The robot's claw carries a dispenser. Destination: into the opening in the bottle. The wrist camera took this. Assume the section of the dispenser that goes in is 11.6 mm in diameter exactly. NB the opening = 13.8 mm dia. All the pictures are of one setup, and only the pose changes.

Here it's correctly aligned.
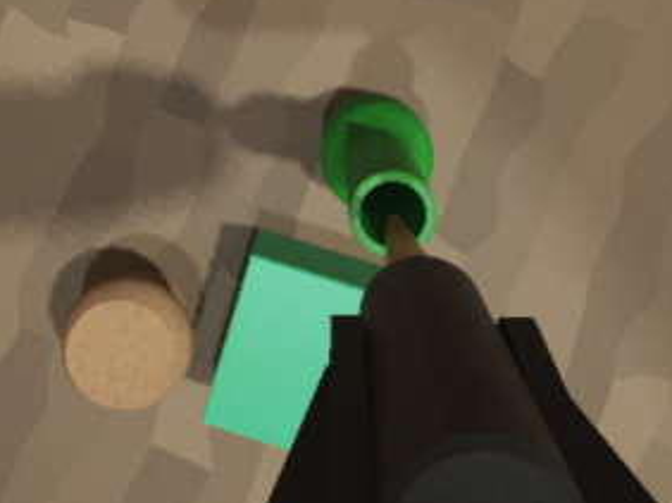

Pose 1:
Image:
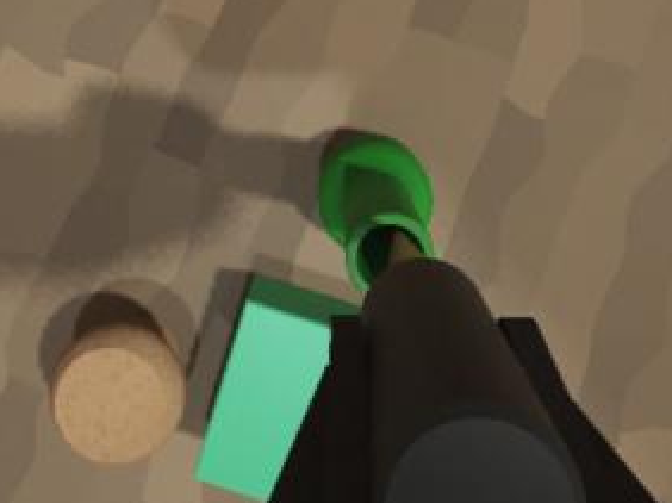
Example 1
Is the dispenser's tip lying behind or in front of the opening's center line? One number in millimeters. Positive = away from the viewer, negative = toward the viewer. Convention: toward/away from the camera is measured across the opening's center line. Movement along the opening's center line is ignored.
-4

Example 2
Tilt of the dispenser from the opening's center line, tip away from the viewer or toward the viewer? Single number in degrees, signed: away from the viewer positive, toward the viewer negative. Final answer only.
1

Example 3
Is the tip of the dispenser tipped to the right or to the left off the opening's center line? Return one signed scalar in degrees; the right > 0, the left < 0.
1
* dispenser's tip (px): (398, 237)
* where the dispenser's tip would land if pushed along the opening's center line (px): (398, 237)
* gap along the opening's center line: 0 mm

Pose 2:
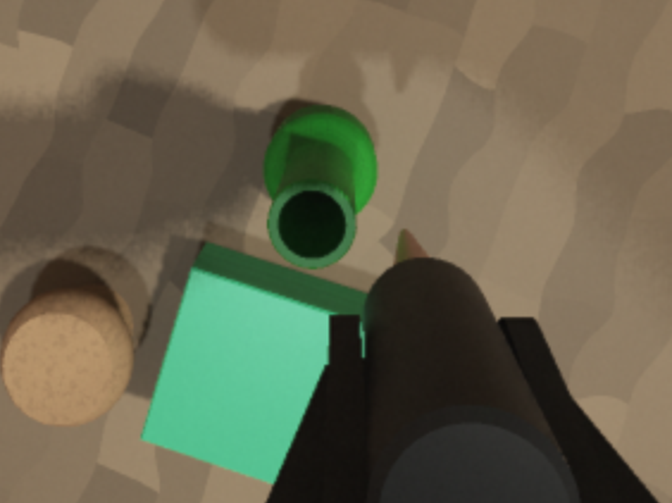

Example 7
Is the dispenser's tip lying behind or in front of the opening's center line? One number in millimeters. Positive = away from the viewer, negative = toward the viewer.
3

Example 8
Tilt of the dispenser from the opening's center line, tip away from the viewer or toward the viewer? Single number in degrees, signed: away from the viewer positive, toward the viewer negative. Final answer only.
2

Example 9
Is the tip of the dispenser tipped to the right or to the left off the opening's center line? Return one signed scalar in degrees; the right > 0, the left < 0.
1
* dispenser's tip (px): (404, 234)
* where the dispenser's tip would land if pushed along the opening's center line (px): (404, 234)
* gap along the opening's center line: 0 mm

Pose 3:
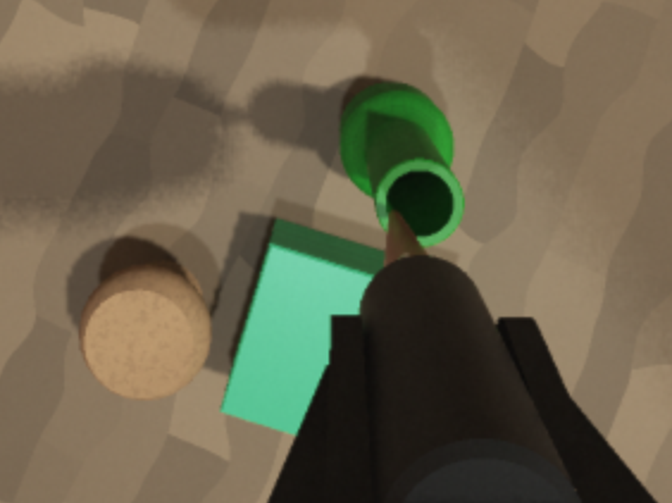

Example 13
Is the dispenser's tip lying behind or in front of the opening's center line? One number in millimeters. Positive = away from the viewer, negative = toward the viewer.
0

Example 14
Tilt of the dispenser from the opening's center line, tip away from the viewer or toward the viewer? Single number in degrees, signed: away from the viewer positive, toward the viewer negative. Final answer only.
0

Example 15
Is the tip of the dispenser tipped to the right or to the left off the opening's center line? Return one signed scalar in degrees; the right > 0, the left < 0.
0
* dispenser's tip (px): (394, 216)
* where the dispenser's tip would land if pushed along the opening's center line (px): (393, 213)
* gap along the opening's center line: 2 mm

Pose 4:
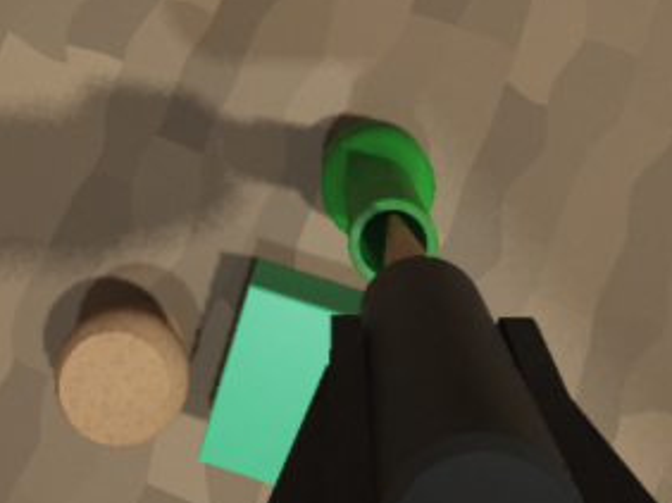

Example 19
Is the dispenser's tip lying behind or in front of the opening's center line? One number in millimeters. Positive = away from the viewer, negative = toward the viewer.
-5

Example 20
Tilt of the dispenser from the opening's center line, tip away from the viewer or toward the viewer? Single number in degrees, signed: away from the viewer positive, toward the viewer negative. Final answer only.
-2
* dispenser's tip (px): (394, 219)
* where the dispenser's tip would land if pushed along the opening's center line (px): (394, 219)
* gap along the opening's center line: 0 mm

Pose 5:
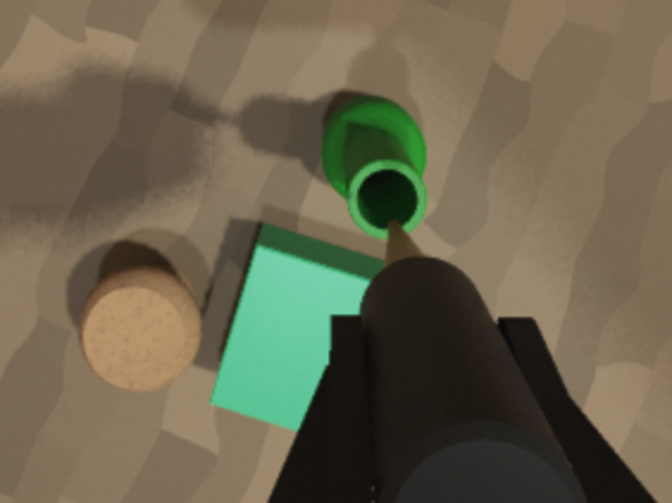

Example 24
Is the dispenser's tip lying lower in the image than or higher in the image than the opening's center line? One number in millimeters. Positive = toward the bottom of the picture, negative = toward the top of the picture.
1

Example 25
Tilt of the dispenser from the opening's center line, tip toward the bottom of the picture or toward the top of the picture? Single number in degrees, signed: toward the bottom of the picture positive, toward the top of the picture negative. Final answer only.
0

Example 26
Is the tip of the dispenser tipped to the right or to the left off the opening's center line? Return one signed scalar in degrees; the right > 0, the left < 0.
0
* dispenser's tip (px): (394, 225)
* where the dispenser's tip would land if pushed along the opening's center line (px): (387, 202)

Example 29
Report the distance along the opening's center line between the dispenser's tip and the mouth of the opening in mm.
Can't tell exactly when looking along the axis: probably 12 to 30 mm. A side view would help.

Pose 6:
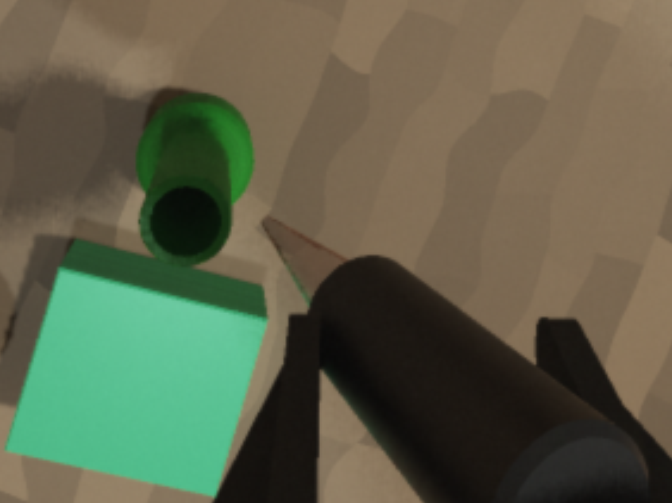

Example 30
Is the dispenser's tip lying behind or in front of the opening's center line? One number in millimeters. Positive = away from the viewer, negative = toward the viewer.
1

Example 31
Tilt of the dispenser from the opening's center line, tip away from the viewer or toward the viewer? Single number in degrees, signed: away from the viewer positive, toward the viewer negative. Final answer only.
-1

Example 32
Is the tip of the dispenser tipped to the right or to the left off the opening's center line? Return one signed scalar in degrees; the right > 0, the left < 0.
-14
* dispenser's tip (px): (266, 221)
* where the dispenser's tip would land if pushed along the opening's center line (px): (266, 220)
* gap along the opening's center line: 1 mm

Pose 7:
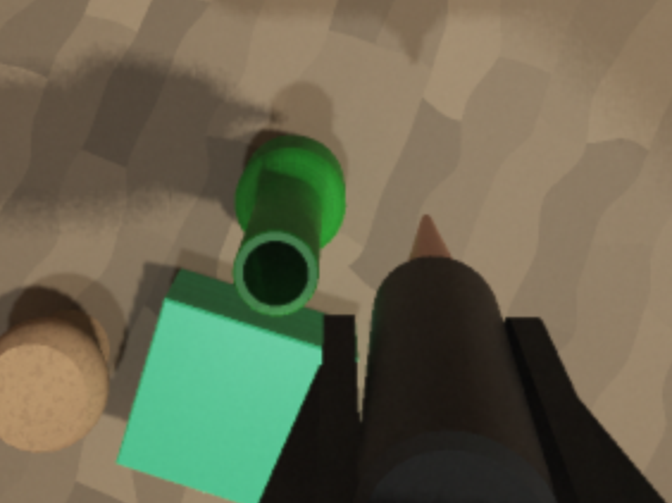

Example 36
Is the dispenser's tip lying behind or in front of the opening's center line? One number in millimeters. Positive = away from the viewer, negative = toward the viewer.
-11

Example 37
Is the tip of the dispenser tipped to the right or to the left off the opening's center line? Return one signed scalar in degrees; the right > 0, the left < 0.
6
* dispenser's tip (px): (426, 220)
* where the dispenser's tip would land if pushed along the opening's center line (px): (423, 212)
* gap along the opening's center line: 5 mm
